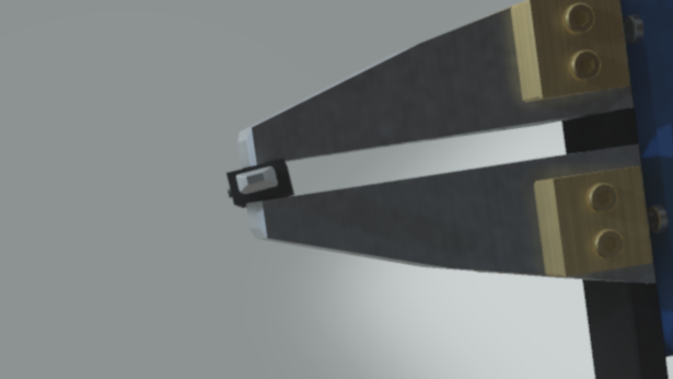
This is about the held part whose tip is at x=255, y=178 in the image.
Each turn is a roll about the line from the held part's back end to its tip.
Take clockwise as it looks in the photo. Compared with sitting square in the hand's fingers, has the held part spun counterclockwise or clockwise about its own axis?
counterclockwise
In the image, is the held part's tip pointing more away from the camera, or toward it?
toward
